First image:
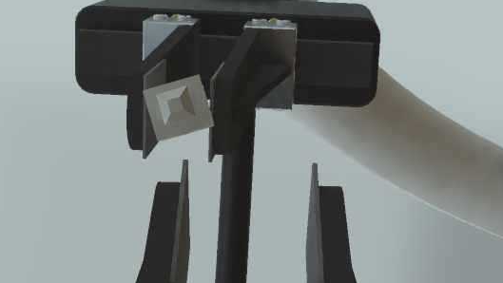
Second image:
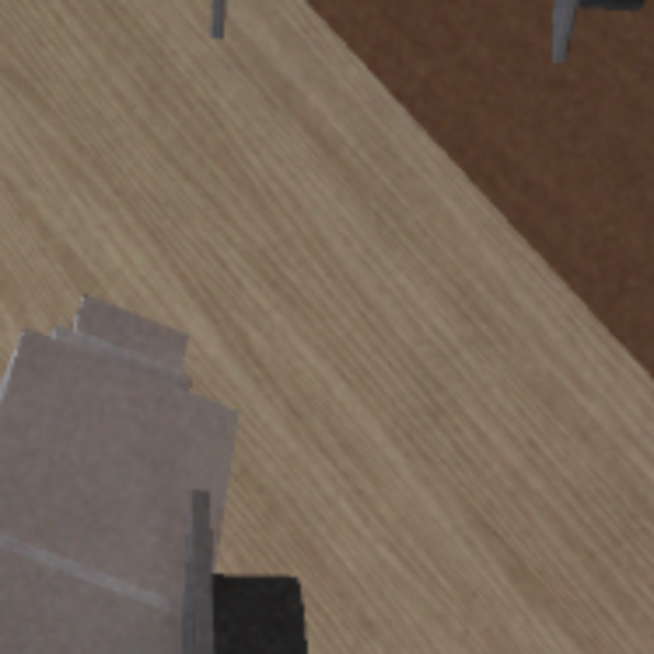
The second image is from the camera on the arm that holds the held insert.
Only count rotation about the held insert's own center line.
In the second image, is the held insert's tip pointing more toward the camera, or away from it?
Away

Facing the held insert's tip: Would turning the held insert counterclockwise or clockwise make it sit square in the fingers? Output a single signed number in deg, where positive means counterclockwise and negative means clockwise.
-19
